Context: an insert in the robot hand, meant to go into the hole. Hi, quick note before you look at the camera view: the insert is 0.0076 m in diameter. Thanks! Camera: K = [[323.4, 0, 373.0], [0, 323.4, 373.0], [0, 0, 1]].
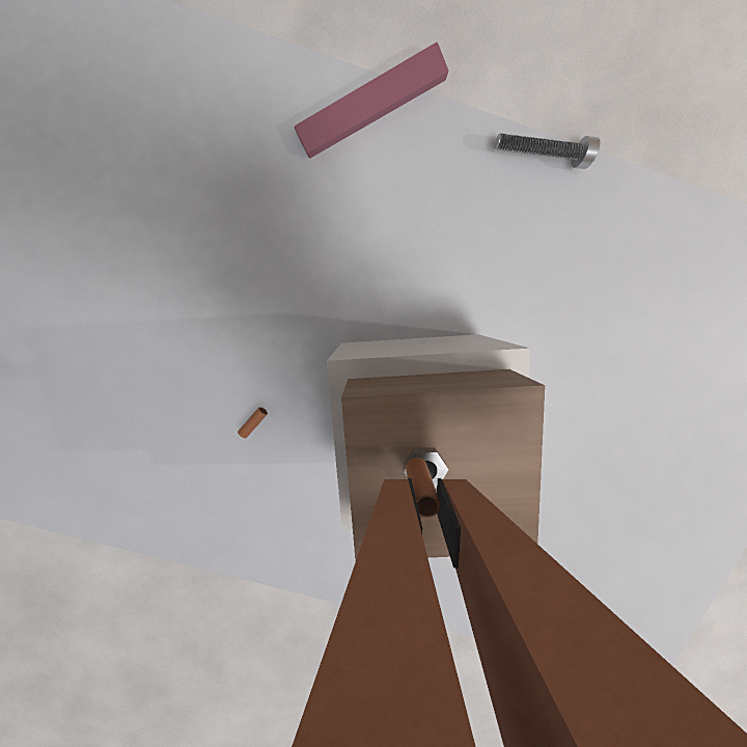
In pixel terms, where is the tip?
(416, 467)
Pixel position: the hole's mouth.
(426, 470)
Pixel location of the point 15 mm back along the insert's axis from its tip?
(422, 491)
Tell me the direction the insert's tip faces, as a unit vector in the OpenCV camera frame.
[0.00, -0.20, 0.98]
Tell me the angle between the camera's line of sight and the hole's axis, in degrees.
30 degrees
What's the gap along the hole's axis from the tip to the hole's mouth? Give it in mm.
2 mm
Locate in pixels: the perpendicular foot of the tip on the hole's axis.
(427, 474)
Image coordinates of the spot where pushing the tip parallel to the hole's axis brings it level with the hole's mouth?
(415, 464)
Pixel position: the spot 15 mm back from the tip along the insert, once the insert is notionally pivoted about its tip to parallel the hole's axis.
(422, 491)
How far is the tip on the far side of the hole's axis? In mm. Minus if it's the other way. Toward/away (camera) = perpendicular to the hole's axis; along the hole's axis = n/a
-4
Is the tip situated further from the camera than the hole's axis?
no
